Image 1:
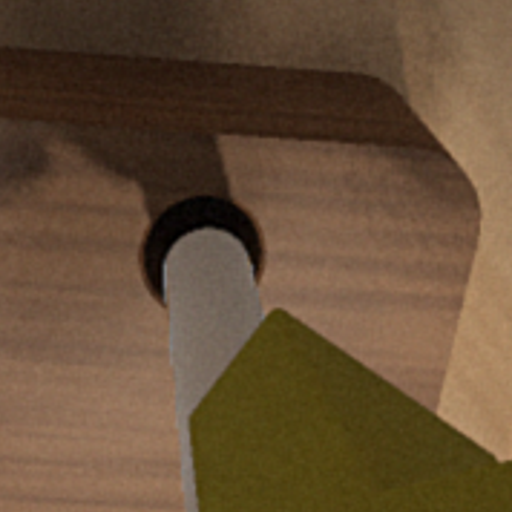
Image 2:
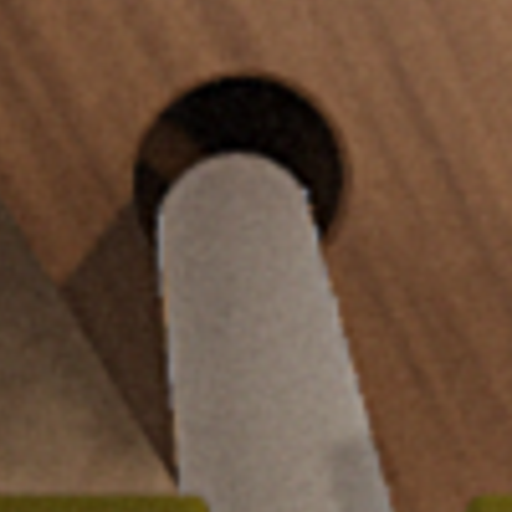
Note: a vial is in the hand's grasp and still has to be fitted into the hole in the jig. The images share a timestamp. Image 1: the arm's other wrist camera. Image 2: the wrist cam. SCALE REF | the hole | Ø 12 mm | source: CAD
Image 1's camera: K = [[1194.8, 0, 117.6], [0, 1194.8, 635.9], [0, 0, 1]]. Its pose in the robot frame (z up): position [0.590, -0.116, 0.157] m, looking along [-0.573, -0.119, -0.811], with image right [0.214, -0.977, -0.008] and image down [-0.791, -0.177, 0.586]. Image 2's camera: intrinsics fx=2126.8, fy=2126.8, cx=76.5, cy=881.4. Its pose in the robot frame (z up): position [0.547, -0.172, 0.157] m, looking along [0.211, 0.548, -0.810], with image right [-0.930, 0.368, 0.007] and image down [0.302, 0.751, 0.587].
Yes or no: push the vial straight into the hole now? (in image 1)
Yes. It's lined up and straight, so slide it straight in.
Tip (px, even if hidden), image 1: [206, 269]
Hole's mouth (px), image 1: [202, 257]
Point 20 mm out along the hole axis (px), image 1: [213, 332]
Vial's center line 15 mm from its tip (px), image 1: [216, 326]
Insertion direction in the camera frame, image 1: [0.01, -0.59, 0.81]
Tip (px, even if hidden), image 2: [233, 226]
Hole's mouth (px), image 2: [237, 187]
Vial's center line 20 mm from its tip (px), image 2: [258, 367]
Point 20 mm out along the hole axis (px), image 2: [265, 318]
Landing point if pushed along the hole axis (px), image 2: [226, 193]
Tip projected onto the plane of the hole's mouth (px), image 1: [203, 250]
